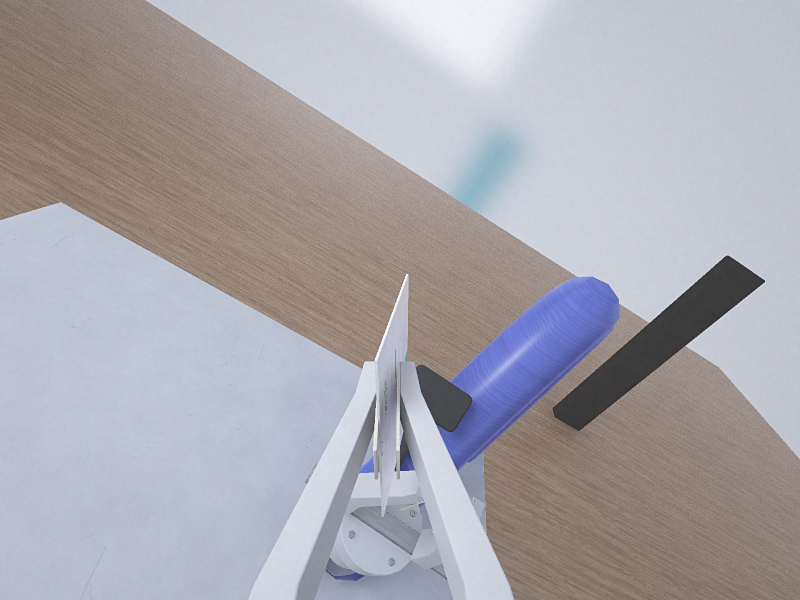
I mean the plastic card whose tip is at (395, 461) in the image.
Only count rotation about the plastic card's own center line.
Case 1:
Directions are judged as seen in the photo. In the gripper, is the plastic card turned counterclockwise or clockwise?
Clockwise

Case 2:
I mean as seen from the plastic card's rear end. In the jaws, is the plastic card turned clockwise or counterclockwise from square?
Clockwise

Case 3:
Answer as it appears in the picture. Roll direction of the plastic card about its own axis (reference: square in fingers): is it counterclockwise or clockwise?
Clockwise

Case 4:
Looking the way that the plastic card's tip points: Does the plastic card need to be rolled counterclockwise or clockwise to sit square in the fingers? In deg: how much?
Counterclockwise, 11°
